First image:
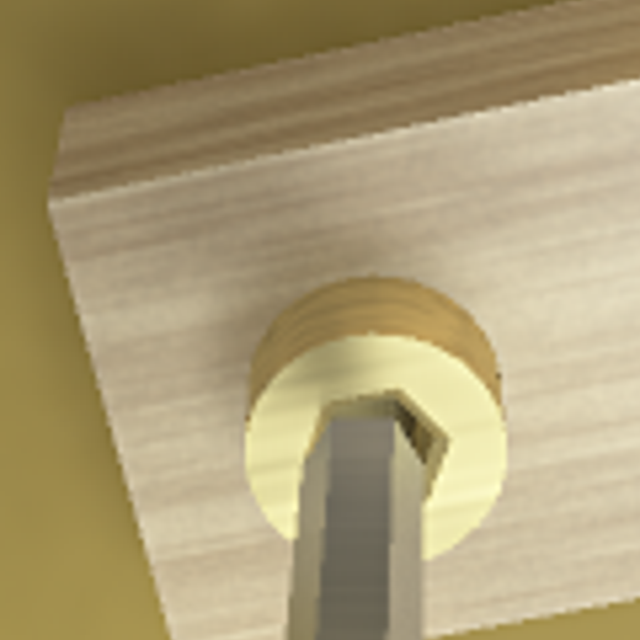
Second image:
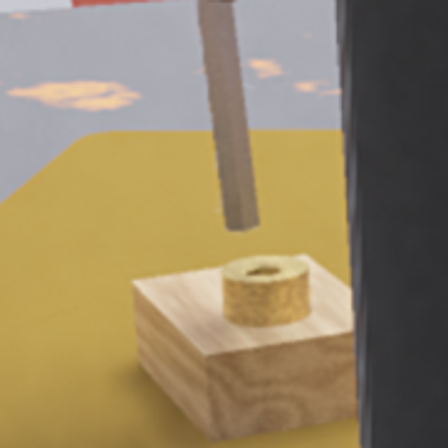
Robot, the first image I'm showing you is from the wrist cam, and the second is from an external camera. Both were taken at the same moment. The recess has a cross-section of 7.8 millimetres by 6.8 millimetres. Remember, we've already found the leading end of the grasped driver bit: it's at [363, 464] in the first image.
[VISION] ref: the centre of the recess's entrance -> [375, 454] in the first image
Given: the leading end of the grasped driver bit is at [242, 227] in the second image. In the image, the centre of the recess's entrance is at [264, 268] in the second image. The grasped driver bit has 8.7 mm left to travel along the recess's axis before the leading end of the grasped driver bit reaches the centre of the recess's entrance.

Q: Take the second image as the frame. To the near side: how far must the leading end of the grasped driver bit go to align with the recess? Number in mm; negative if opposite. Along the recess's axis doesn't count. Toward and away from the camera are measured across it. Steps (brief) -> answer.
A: The second image: tip at [242, 227], recess at [264, 268]
The first image: tip at [363, 464], recess at [375, 454]
Let g be the gap along the axis, d the offset away from the second image's camera, and s the offset to the right in the second image
s ≈ -3.7 mm
In the second image it looks 8.0 mm out along the axis: 0.96 g + 0.29 d = 8.0
In the first image it looks -0.8 mm across the axis (right is positive): 0.99 d - 0.11 s = -0.8
Solving: g = 8.7 mm, d = -1.2 mm
=> -1.2
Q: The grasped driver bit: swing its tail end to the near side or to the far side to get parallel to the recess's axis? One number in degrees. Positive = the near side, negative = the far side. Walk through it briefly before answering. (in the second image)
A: If it were straight, the grasped driver bit would be seen about 74° from end-on
It's seen about 72° from end-on
Its tail end leans 74 - 72 = 2° to the near side, so its tip points to the far side
=> -2
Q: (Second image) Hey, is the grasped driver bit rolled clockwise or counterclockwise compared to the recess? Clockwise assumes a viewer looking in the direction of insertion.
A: Clockwise
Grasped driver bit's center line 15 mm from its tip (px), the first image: [357, 570]
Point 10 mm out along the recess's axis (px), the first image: [377, 528]
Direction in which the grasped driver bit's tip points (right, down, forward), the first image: [0.03, -0.44, 0.90]
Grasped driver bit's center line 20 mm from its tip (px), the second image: [229, 126]
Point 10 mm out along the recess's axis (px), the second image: [261, 218]
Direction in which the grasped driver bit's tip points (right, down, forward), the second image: [0.11, 0.95, 0.30]
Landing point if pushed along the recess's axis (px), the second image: [245, 271]
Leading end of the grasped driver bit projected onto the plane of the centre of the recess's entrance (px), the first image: [362, 401]
